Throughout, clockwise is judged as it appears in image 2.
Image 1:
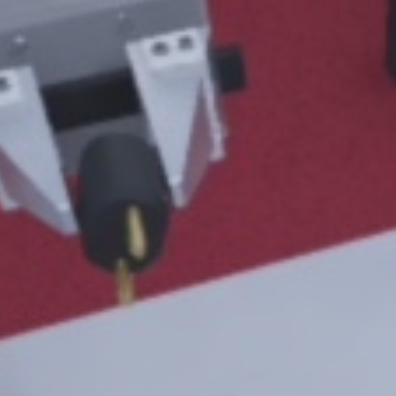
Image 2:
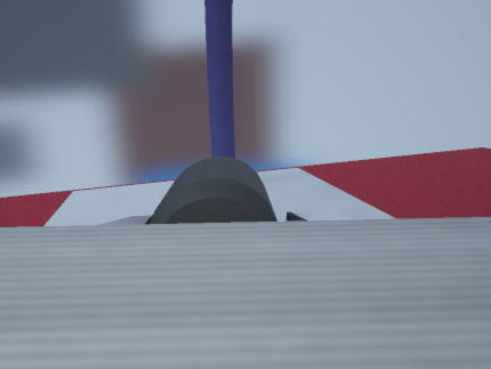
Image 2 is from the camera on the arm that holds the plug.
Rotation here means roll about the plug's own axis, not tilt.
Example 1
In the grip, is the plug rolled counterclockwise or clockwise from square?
counterclockwise
